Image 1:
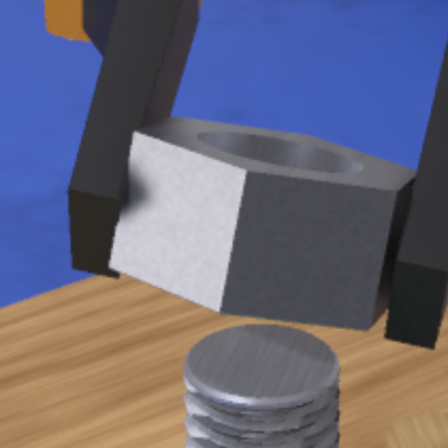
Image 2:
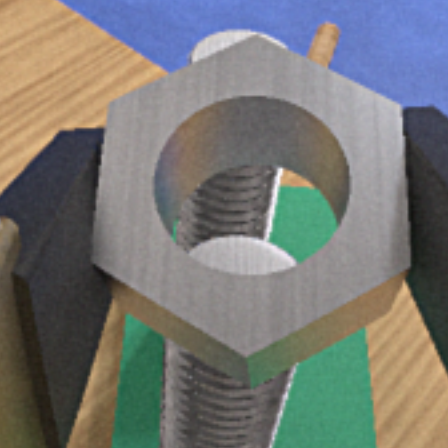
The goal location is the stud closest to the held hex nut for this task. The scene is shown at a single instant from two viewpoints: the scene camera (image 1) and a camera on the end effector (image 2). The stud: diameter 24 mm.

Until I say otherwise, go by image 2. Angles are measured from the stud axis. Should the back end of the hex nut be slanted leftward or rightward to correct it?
It should be slanted rightward.

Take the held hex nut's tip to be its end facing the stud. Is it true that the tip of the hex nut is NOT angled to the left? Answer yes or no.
yes

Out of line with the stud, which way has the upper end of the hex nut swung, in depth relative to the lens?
Toward the lens

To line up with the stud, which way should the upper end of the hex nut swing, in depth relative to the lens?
Away from the lens

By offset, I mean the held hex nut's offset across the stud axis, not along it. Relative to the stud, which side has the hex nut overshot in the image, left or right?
Right

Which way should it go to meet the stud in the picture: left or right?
Left

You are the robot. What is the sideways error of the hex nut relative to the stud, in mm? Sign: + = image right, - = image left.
+1 mm
